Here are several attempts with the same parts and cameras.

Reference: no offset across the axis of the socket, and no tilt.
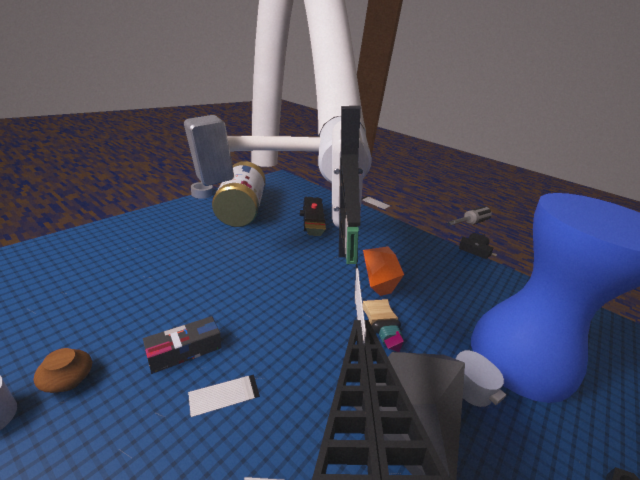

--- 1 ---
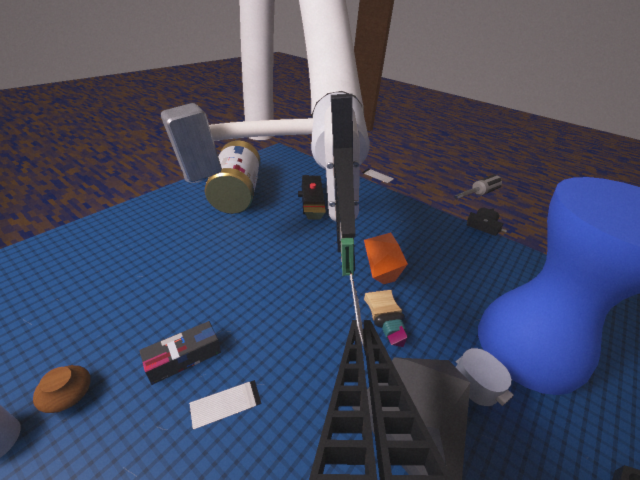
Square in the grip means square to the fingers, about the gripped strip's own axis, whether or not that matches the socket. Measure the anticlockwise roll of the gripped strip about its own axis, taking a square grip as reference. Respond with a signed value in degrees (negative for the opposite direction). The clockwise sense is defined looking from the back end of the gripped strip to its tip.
14
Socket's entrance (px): [347, 260]

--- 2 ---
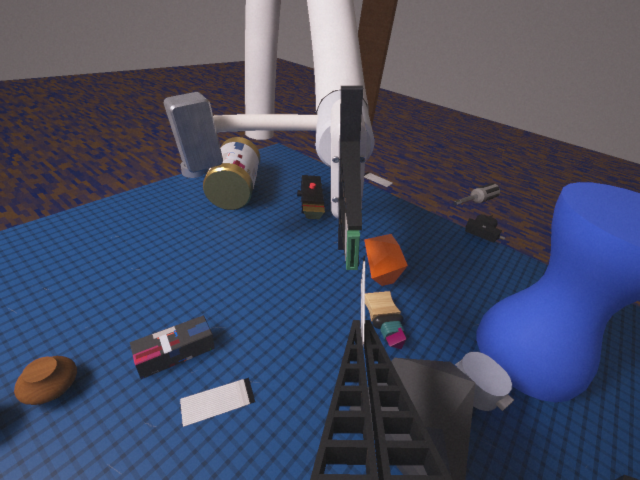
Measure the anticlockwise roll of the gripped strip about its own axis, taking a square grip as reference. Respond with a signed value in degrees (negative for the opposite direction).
0
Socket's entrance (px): [352, 253]

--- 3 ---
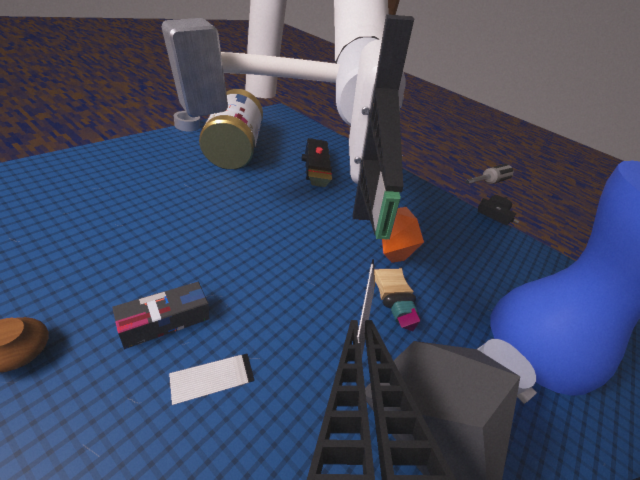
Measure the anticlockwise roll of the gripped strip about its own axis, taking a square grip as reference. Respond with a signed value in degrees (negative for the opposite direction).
7
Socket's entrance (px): [387, 219]

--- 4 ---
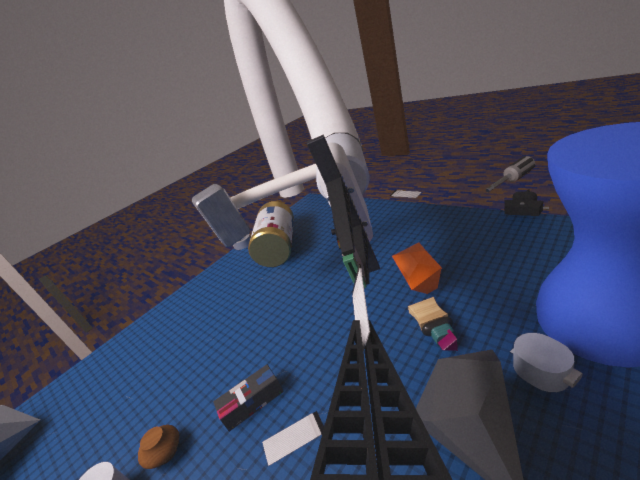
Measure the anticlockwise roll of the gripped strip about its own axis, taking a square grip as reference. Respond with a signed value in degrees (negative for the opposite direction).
-9
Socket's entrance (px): [355, 274]

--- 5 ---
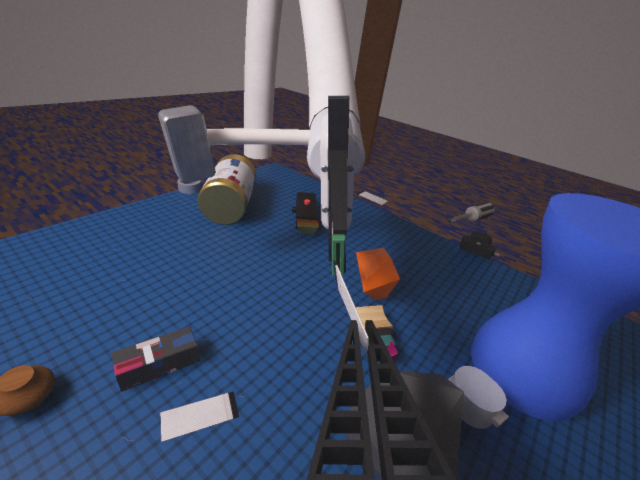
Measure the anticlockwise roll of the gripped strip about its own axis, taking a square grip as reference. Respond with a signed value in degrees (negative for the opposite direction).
6
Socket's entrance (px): [338, 258]

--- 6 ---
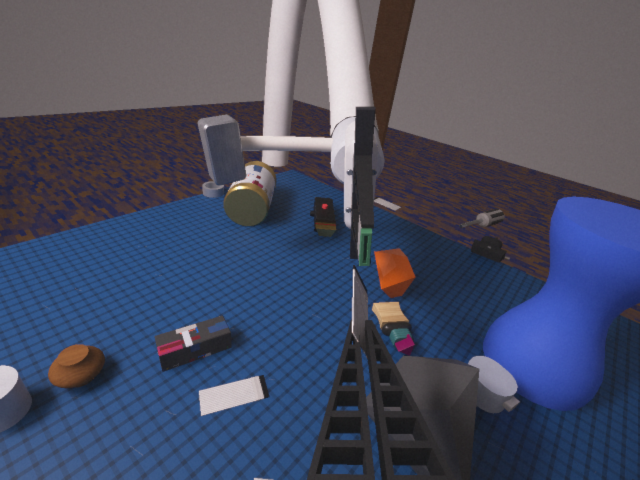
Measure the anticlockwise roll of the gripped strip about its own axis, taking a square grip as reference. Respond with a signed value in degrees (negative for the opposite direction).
24
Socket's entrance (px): [365, 250]

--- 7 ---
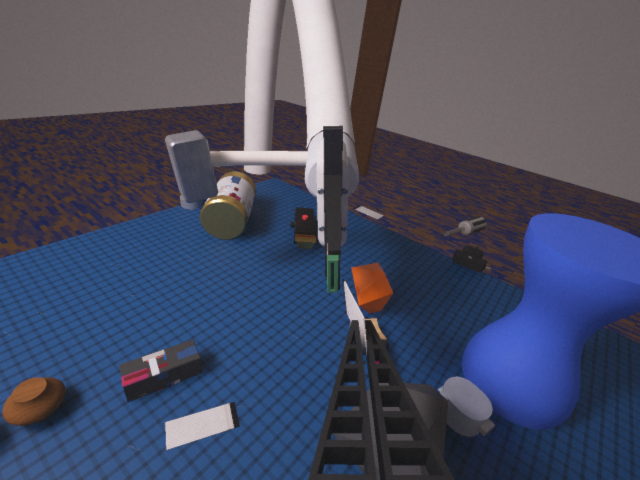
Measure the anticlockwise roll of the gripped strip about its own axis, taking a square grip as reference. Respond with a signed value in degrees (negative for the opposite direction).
6
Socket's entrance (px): [332, 276]
